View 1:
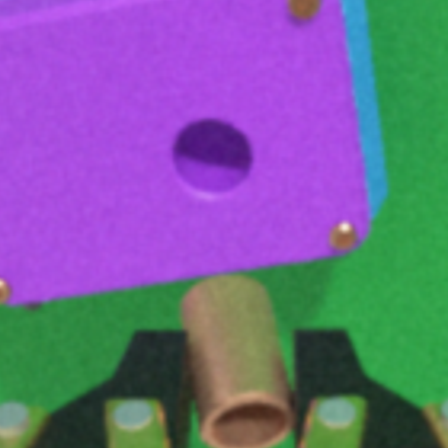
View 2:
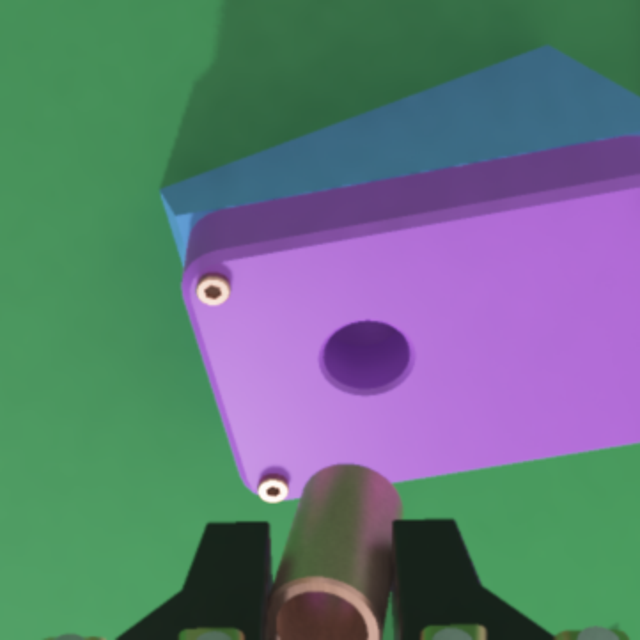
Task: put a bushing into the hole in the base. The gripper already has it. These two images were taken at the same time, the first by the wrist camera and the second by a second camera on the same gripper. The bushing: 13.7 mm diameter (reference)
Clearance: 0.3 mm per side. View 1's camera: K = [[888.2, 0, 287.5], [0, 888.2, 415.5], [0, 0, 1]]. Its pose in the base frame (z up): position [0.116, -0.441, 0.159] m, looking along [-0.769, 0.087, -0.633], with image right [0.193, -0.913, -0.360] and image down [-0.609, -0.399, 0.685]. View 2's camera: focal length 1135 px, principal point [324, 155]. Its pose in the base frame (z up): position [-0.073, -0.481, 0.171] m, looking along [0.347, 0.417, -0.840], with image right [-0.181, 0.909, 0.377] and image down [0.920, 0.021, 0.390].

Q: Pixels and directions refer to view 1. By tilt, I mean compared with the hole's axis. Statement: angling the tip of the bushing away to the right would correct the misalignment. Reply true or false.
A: true
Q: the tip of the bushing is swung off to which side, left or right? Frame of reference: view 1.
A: left
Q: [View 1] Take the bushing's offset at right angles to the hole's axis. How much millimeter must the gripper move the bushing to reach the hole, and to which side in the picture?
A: 5 mm to the left
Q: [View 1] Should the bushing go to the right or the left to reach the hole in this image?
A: The left
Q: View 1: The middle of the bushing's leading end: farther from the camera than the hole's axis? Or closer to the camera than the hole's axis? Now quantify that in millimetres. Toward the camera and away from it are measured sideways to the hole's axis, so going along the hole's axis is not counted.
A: 4 mm farther
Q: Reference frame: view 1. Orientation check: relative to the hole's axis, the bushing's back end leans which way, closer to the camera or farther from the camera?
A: Farther
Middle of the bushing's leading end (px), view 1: [225, 307]
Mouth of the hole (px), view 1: [212, 160]
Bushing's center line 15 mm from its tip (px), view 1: [240, 383]
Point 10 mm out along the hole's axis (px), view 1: [207, 188]
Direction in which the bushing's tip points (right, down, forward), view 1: [-0.19, -0.79, 0.58]
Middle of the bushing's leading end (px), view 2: [351, 508]
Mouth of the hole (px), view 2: [367, 358]
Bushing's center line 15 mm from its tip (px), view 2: [332, 584]
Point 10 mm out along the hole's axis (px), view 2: [370, 400]
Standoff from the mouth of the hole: 37 mm
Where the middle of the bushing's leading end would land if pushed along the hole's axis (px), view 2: [340, 333]
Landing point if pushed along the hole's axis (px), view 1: [237, 187]
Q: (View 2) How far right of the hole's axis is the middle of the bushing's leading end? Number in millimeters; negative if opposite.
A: -4
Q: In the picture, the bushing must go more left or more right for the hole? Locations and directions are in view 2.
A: More right
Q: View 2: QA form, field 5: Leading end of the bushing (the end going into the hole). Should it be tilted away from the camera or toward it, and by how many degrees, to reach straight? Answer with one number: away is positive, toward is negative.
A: -11°
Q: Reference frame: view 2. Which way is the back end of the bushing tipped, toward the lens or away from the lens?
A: Toward the lens
